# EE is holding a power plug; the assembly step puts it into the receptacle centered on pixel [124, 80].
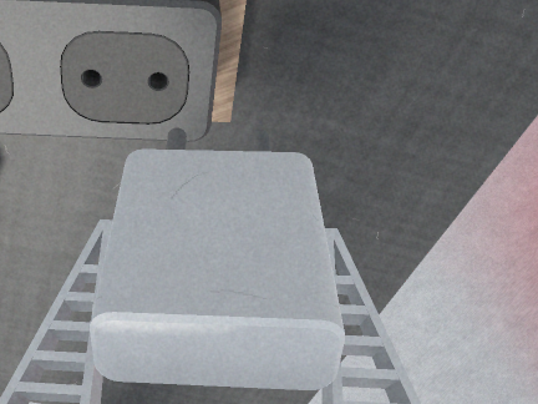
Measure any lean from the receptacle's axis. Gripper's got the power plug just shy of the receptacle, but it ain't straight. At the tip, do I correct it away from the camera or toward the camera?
Toward

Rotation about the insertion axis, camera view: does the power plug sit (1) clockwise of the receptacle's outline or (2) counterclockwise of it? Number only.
2

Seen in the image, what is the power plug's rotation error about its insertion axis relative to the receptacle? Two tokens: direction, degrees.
anticlockwise 4

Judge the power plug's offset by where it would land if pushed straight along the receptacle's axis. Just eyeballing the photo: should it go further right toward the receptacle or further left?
It should go further left.

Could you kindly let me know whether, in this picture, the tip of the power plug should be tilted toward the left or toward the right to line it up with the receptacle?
The tip should be tilted toward the left.

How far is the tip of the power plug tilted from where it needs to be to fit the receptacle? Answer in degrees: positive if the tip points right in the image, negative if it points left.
+4°

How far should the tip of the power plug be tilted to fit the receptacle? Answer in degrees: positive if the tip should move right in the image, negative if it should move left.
-4°

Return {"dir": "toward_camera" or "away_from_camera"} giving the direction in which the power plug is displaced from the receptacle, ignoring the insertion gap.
{"dir": "toward_camera"}

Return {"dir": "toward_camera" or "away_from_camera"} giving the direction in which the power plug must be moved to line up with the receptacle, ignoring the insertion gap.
{"dir": "away_from_camera"}

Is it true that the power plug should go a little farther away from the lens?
Yes
